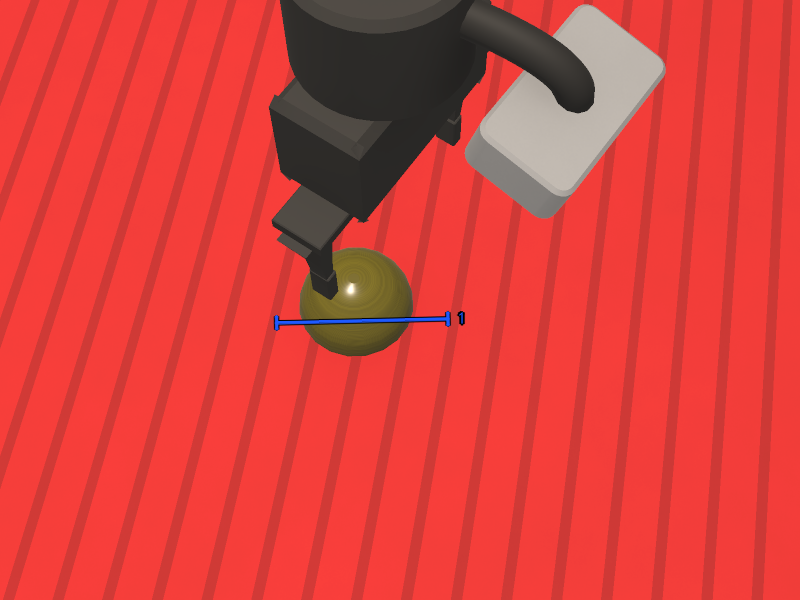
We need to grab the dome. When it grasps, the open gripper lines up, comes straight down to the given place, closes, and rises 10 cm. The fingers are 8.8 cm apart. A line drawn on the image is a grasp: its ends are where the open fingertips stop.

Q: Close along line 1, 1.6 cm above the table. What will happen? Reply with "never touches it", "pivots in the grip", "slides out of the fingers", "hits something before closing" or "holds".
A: slides out of the fingers
